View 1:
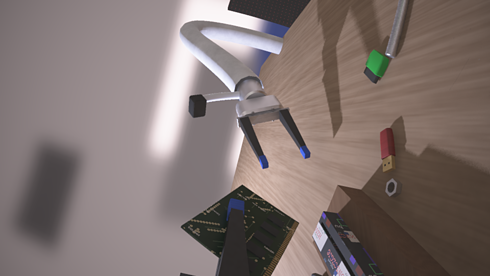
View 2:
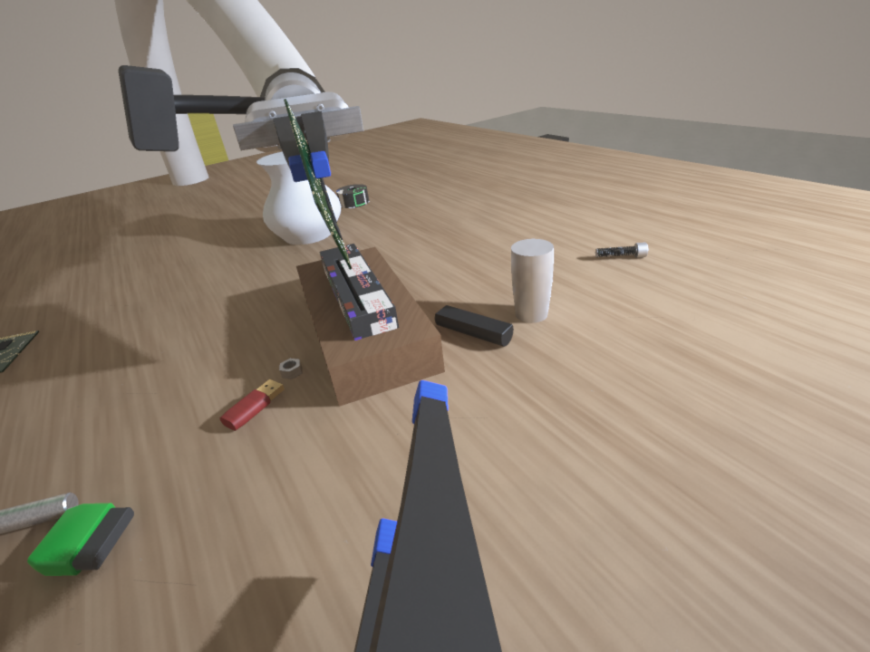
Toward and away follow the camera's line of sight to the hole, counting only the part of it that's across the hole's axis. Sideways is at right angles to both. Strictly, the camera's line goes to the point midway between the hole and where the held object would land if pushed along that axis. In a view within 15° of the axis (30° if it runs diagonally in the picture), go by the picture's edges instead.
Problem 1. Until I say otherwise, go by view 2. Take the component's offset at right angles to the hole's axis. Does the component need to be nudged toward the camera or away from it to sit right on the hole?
Toward it

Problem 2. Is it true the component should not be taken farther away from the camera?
Yes

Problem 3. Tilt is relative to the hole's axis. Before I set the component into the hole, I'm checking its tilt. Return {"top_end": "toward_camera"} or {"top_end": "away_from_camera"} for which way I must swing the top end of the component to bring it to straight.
{"top_end": "away_from_camera"}

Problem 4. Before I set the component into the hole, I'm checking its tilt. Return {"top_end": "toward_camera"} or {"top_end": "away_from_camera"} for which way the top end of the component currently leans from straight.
{"top_end": "toward_camera"}

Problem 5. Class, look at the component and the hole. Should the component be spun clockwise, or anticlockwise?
anticlockwise

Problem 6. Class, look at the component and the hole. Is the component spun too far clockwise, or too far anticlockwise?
clockwise

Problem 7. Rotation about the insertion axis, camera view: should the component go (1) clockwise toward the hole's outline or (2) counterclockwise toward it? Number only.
2

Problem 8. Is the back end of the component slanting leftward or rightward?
It slants leftward.
